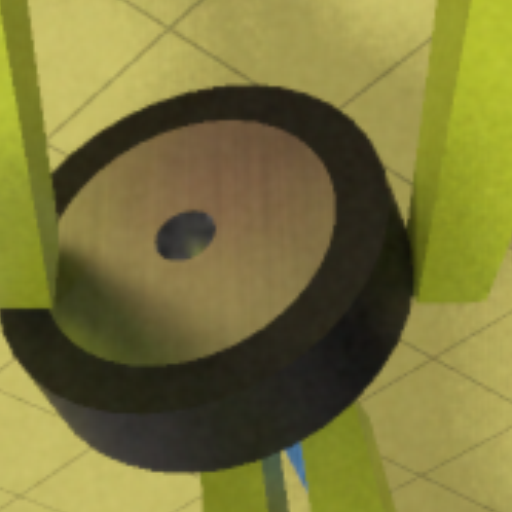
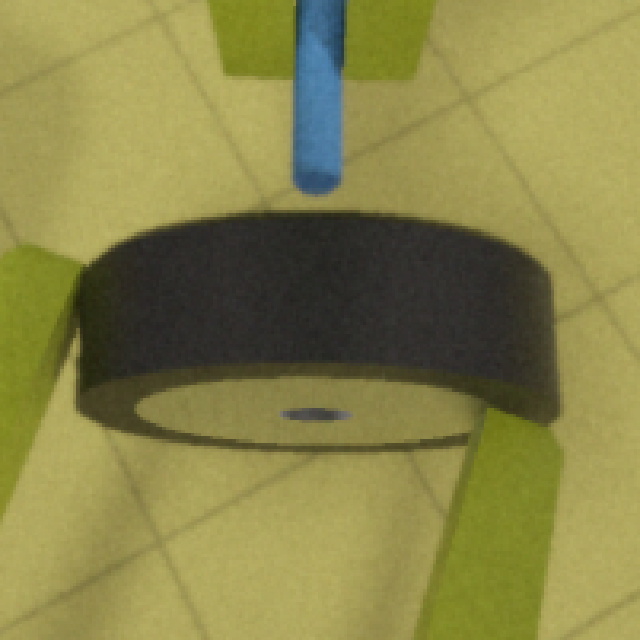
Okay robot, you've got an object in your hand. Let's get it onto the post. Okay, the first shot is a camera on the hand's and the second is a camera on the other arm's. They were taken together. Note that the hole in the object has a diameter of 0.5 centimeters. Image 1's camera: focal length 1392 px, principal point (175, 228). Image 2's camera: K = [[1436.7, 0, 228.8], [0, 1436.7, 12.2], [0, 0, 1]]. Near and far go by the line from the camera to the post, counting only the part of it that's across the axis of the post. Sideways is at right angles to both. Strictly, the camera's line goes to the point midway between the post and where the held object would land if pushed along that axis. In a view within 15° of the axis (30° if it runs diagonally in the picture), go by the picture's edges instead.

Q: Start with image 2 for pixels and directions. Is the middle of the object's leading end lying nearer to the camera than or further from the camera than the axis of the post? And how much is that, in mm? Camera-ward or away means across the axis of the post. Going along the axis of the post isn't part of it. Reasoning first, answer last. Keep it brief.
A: Image 2: leading end at (315, 277), post at (316, 191)
Image 1: leading end at (223, 305), post at (247, 337)
Let g be the gap along the axis, d the offset away from image 2's camera, and s the offset to the right in image 2
s ≈ 0.0 mm
In image 2 it looks 6.0 mm out along the axis: 0.94 g + 0.33 d = 6.0
In image 1 it looks 3.2 mm out along the axis: 0.63 g + 0.74 d + 0.24 s = 3.2
Solving: g = 6.9 mm, d = -1.6 mm
Answer: Nearer, 1.6 mm
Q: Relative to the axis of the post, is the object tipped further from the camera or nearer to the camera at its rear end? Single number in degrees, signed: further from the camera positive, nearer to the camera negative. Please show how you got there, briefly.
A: If it were straight, the object would be seen about 74° from end-on
It's seen about 75° from end-on
Its rear end leans 75 - 74 = 1° further from the camera, so its leading end points nearer to the camera
Answer: 1
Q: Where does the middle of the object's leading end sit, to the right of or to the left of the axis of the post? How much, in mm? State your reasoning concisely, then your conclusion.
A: Leading end at (315, 277), post at (316, 191)
Gap along the axis ≈ 6.8 mm
Pushed straight on, it lands at (316, 184)
Its miss has a component of 0.6 px to the right
Scale that way ≈ 13.87 px/mm
Offset = 0.6 / 13.87 = 0.0 mm
Answer: 0.0 mm
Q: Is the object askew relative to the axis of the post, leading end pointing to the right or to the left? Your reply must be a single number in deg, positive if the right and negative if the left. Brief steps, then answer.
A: Leading end at (315, 277)
10 mm back along its center line: (315, 425)
If it were straight, that would be at (312, 424)
The difference has a component of 3.0 px to the right
At about 15.04 px/mm, that's 3.0 / 15.04 = 0.2 mm
Its rear end leans asin(0.2 / 10) = 1° that way, so its leading end points to the left
Answer: -1
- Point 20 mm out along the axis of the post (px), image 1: (171, 189)
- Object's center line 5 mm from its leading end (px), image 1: (203, 269)
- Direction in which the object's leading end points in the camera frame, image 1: [0.35, 0.62, 0.70]
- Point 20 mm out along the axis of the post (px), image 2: (311, 477)
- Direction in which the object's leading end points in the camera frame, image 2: [0.02, -0.90, 0.43]
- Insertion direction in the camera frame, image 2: [0.04, -0.90, 0.44]
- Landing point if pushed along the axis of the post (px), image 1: (248, 351)
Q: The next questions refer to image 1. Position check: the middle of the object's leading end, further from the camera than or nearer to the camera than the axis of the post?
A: Nearer
